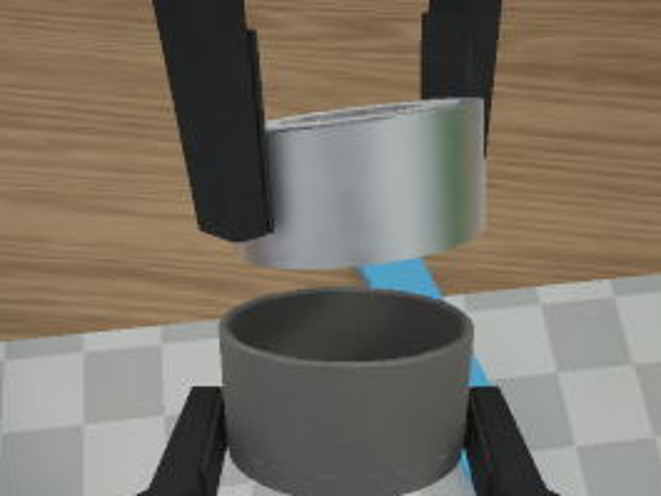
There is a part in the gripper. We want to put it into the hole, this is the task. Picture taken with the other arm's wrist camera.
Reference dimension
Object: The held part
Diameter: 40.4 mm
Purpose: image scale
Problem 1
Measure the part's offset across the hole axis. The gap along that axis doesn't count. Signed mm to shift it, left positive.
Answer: 2.4 mm

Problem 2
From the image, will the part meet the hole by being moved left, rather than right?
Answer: Yes

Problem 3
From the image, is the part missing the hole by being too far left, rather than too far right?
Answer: No

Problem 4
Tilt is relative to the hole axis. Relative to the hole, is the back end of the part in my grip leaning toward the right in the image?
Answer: No

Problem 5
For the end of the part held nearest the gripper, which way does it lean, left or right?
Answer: left

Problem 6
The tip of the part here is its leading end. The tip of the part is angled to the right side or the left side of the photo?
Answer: It is angled to the right side.
